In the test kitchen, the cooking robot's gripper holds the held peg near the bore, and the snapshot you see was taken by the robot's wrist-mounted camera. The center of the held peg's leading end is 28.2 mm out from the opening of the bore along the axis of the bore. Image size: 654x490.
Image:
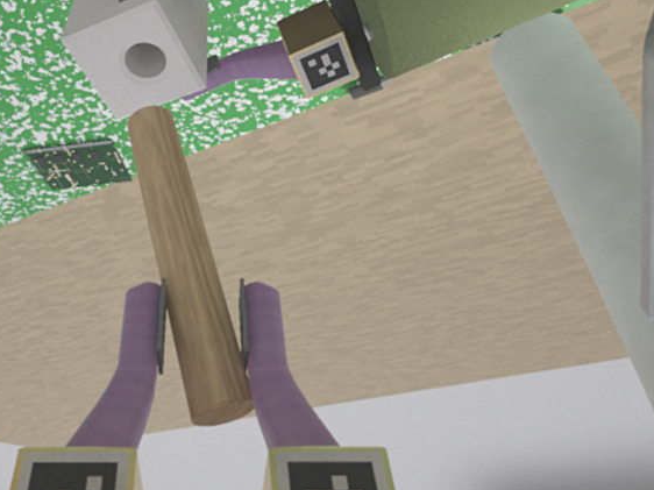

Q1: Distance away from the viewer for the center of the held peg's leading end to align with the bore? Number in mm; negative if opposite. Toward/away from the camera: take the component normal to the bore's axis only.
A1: +2.0
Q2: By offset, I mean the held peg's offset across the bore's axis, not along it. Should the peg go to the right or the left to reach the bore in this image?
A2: The left
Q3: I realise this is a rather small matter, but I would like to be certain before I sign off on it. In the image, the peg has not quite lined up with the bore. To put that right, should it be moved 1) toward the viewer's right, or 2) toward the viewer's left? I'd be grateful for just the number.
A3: 2
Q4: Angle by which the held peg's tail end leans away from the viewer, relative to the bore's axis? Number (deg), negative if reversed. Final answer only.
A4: +4
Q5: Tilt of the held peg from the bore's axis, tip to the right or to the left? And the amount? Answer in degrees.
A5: left, 15°
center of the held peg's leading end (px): [150, 122]
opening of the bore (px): [145, 63]
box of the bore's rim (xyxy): [124, 45, 166, 81]
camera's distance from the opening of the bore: 18.2 cm
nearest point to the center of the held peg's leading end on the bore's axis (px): [134, 126]
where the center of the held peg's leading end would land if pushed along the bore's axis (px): [159, 59]
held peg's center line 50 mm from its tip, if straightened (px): [128, 287]
